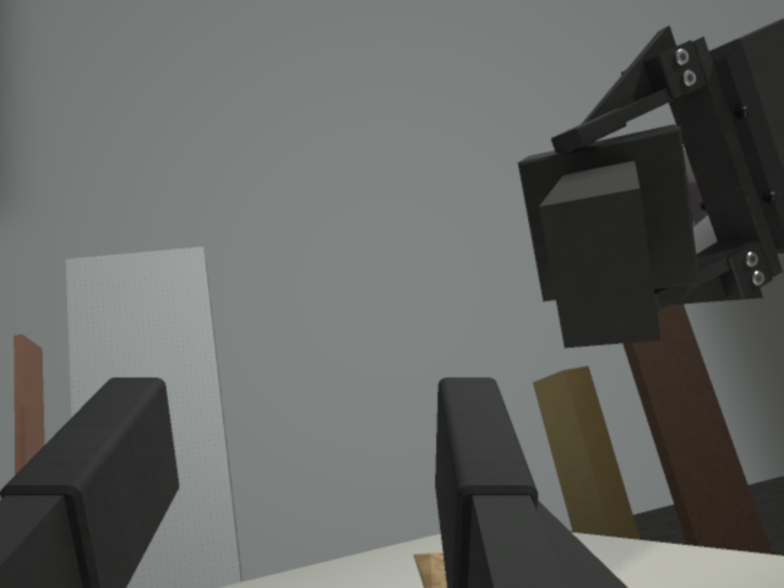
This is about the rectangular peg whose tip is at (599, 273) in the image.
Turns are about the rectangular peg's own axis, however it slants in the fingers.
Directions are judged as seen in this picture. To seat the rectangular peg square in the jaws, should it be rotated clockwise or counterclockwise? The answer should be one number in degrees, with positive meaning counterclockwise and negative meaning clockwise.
11

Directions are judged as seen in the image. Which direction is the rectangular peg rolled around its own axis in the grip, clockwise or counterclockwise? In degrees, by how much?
clockwise, 11°

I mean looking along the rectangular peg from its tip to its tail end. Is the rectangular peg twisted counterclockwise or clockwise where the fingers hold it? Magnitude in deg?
clockwise, 11°
